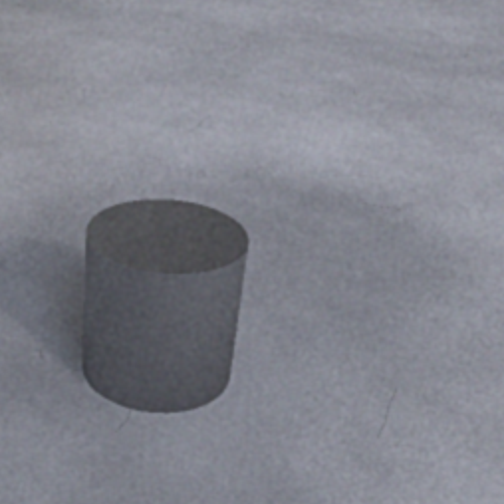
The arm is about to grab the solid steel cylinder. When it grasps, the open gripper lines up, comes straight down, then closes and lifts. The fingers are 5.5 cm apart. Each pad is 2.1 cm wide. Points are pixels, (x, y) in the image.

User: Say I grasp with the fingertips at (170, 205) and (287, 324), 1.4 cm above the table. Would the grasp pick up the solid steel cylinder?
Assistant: No
